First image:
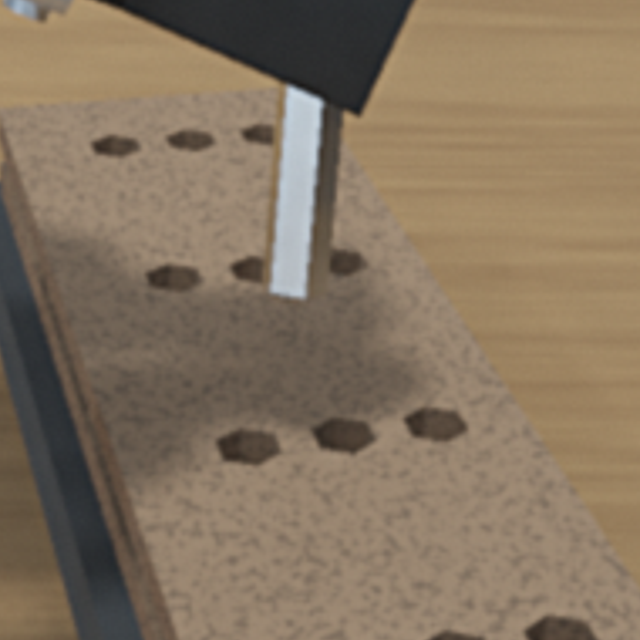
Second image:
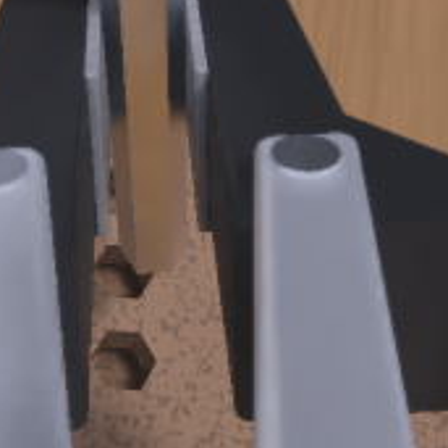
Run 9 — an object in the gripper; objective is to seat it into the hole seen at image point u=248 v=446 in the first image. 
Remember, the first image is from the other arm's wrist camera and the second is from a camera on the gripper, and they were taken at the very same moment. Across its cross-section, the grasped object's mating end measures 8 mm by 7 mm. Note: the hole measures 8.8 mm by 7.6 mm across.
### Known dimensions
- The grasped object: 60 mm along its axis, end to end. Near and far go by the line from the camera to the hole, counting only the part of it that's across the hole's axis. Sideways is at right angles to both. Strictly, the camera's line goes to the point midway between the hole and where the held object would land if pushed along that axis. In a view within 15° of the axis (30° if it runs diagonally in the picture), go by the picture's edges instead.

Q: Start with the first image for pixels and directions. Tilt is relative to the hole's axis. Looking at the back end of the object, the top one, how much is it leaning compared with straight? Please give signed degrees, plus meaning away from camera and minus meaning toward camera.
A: +14°

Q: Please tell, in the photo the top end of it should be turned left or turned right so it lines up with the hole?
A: left

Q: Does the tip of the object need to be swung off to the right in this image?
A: Yes.

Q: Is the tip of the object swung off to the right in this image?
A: No.

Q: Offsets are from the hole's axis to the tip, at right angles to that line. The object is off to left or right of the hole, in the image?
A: Right

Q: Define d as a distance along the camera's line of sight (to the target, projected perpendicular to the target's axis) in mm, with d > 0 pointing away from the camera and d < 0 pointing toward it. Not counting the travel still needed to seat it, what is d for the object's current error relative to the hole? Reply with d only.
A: 1.7
